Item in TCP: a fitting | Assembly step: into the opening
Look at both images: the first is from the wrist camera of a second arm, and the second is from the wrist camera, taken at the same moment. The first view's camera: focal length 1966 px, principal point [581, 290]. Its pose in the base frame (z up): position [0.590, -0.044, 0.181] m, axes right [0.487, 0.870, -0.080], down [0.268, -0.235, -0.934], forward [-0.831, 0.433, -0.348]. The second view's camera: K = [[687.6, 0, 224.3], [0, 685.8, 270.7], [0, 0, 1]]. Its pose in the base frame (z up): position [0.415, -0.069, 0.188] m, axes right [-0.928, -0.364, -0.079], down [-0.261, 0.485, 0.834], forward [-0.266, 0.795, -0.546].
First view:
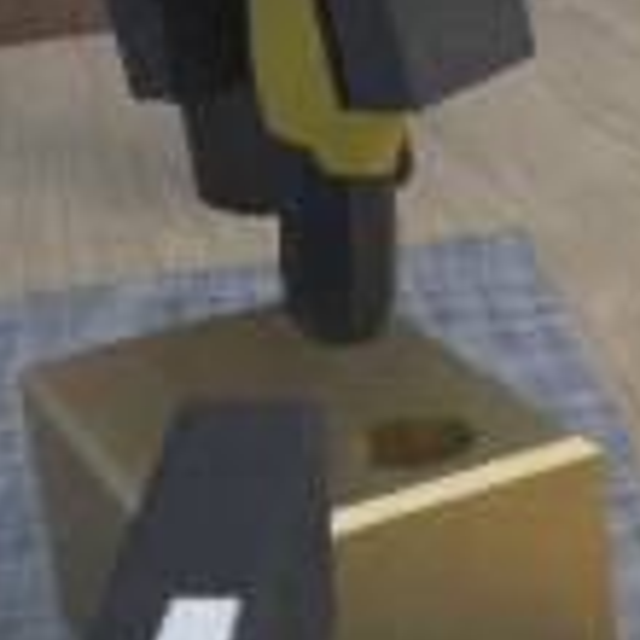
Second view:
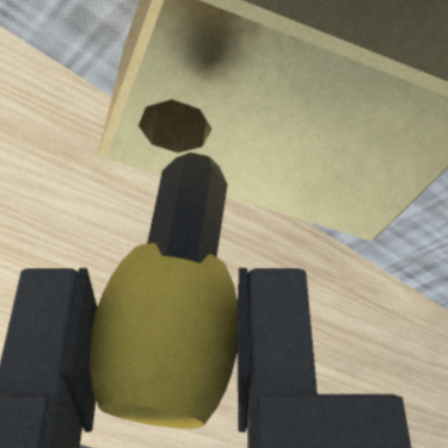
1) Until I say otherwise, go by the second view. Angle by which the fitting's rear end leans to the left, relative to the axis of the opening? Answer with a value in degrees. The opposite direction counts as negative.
2

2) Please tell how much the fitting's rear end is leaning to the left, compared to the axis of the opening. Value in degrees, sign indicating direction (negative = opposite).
2

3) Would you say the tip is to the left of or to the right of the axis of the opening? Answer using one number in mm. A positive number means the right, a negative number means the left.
5

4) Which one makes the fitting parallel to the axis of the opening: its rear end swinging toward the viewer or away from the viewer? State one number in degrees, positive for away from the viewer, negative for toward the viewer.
-4

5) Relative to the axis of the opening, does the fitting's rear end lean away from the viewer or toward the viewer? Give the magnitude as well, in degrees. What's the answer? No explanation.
away, 4°

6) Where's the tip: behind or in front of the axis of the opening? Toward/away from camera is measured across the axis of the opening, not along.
in front

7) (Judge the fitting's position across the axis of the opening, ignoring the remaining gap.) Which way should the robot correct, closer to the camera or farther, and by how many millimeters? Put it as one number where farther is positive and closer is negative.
+4 mm
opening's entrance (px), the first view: [414, 441]
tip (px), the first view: [342, 333]
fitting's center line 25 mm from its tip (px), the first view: [333, 120]
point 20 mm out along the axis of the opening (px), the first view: [394, 280]
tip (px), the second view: [196, 167]
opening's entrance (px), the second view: [175, 127]
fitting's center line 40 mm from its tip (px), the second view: [161, 360]
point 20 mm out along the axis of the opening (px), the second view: [162, 202]
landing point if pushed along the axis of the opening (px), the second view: [203, 116]
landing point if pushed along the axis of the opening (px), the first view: [357, 441]

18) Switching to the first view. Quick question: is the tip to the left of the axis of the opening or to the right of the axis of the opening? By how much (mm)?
left, 7 mm

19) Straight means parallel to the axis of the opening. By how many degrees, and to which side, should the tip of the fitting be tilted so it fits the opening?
5° to the right
